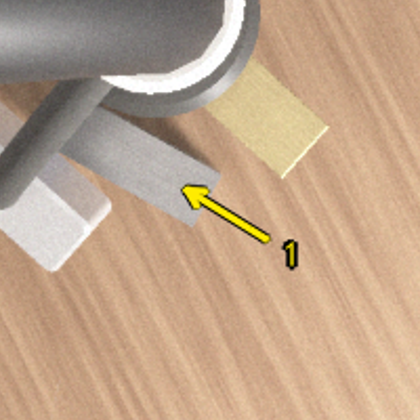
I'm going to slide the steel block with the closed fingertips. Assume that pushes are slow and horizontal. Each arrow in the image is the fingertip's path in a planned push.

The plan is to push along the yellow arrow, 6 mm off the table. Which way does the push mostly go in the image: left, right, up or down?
left

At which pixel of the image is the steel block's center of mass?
[135, 158]

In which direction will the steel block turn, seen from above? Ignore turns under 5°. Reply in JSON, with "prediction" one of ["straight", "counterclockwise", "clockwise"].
{"prediction": "straight"}
